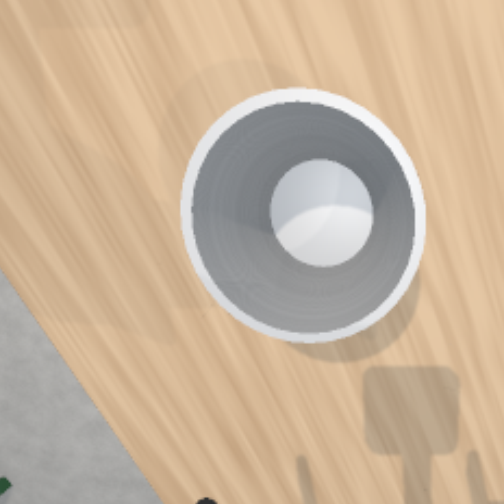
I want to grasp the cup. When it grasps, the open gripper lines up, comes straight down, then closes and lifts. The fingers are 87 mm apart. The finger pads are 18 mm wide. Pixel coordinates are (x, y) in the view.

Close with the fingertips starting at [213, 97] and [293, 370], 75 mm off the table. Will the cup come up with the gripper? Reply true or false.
false
